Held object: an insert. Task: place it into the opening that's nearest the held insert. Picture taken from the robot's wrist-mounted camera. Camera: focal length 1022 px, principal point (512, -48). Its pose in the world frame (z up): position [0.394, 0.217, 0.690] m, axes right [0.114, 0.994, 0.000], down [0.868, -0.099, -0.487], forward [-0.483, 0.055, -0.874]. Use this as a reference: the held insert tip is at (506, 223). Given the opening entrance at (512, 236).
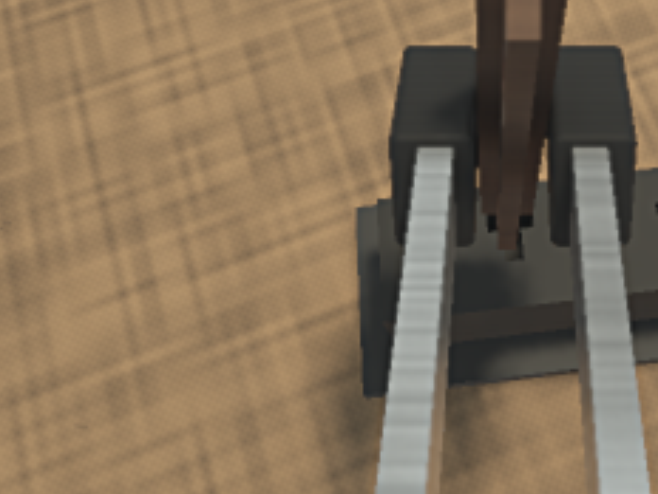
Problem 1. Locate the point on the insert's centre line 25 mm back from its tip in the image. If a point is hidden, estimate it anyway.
(509, 178)
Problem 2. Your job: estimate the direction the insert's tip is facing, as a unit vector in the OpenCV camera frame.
[-0.02, 0.47, 0.88]
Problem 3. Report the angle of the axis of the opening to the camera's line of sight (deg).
14
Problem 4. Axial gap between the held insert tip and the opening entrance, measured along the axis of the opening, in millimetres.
Hard to tell when looking along the axis: about 22 to 42 mm. A side view would help.
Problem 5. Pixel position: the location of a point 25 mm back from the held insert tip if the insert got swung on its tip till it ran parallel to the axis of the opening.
(505, 174)
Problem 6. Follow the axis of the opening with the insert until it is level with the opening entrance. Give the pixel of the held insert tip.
(507, 262)
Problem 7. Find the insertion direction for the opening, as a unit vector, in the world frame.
[0.00, 0.00, -1.00]
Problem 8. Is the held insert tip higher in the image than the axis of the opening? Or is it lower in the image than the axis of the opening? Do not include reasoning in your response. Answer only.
Lower
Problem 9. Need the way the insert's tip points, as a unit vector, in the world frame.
[-0.02, -0.02, -1.00]
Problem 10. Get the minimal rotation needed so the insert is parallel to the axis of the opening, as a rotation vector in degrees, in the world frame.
[1, -1, 0]
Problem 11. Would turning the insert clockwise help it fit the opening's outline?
No.
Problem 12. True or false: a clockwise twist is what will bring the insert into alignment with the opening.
False
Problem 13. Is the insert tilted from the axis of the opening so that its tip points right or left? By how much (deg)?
1° left
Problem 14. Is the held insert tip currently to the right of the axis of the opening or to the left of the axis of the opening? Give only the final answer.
Left
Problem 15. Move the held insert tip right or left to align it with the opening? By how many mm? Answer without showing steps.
0.8 mm right
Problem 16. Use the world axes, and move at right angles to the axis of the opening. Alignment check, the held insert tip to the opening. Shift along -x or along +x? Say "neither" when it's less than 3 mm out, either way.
-x
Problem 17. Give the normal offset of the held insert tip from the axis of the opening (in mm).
4.6
